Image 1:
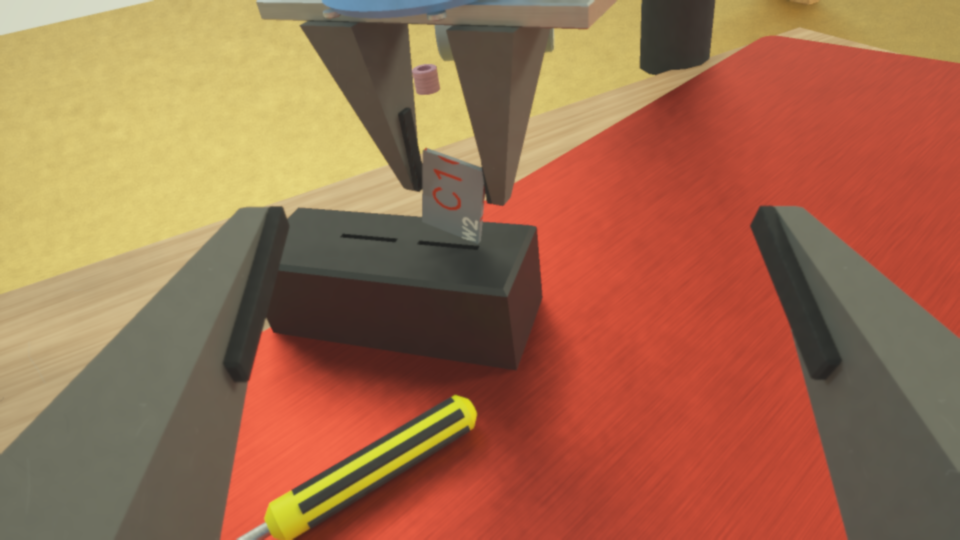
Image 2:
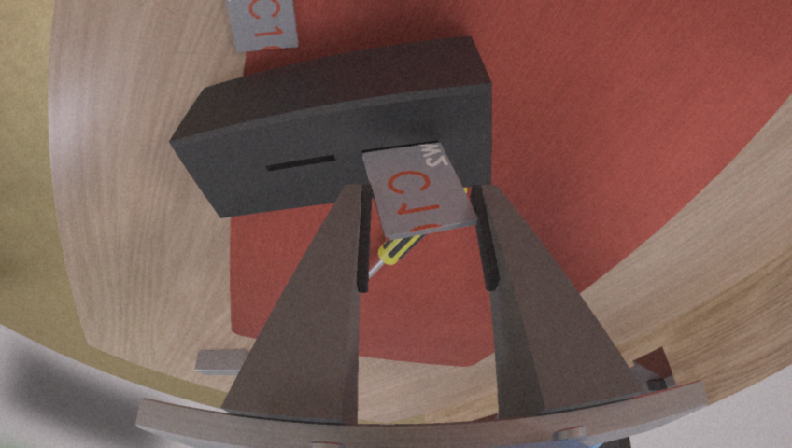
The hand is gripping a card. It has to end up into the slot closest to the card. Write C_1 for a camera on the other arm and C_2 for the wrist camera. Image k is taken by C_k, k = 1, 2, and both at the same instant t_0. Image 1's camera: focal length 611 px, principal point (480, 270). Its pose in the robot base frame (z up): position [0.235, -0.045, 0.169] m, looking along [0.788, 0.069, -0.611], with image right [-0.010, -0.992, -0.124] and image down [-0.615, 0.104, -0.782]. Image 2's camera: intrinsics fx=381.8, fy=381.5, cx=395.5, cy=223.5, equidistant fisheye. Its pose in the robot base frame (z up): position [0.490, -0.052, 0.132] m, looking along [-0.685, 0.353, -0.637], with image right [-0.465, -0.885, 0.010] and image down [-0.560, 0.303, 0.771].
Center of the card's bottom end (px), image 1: (451, 231)
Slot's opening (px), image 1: (447, 245)
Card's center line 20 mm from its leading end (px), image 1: (453, 188)
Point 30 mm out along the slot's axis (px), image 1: (434, 175)
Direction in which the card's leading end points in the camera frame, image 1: [-0.07, 0.72, 0.69]
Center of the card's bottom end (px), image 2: (402, 149)
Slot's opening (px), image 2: (400, 148)
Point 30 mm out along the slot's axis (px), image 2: (402, 221)
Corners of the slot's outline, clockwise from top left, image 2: (361, 150), (438, 140), (439, 147), (362, 156)
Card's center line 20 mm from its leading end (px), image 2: (419, 196)
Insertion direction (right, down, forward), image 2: [-0.01, -0.77, 0.64]
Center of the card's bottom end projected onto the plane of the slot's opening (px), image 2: (401, 141)
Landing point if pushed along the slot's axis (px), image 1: (452, 240)
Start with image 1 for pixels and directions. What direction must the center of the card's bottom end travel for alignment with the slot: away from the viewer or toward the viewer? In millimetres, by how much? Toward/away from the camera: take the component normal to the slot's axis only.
2.1 mm toward
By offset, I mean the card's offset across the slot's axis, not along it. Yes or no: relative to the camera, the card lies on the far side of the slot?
Yes
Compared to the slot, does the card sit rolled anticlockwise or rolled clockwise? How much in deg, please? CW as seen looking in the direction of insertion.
10° clockwise
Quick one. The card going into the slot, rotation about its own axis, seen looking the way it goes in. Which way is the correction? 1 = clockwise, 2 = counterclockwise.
2
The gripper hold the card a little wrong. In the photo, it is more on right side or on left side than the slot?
Right side
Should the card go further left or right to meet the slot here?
left
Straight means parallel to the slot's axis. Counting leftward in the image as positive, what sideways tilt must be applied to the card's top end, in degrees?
10°
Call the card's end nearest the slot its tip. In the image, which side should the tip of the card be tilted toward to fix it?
Right
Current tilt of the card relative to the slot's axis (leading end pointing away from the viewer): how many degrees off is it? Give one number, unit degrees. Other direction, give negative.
7
